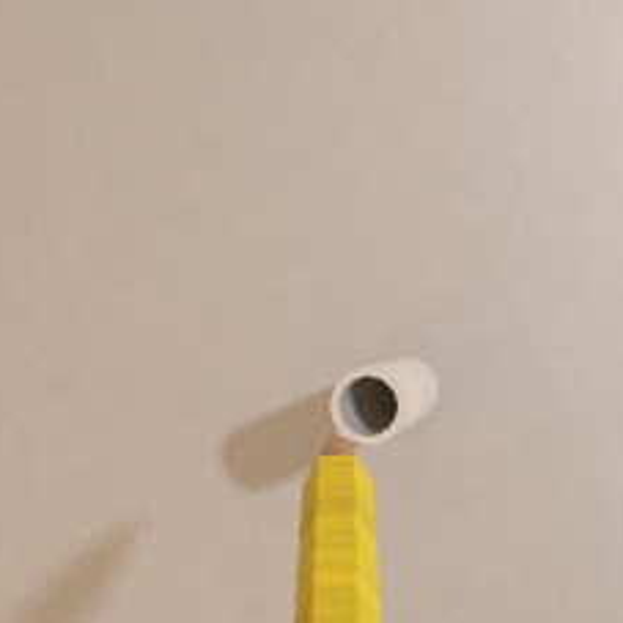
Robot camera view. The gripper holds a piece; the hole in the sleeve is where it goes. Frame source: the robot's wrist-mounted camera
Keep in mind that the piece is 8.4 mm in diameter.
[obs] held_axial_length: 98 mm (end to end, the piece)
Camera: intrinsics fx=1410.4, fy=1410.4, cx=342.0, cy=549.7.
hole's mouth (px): (368, 406)
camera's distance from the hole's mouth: 21.0 cm
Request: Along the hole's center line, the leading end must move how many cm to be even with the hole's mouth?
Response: Can't tell exactly when looking along the axis: probably 2.00 to 4.20 cm. A side view would settle it.
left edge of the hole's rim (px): (339, 405)
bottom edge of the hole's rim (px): (368, 436)
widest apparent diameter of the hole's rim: 60 px
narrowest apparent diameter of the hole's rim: 58 px
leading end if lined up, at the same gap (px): (332, 422)
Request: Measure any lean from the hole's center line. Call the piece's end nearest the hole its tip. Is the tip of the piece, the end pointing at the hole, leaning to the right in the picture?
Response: No
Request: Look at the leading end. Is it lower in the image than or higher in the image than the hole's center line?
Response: lower
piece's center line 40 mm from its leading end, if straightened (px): (260, 469)
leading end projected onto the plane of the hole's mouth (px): (373, 414)
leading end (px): (337, 431)
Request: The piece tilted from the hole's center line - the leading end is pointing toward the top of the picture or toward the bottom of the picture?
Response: up
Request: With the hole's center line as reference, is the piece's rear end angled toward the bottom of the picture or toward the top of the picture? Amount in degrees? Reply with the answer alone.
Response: down, 15 degrees
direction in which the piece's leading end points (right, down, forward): [0.00, -0.43, 0.90]
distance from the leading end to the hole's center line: 0.15 cm
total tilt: 19 degrees
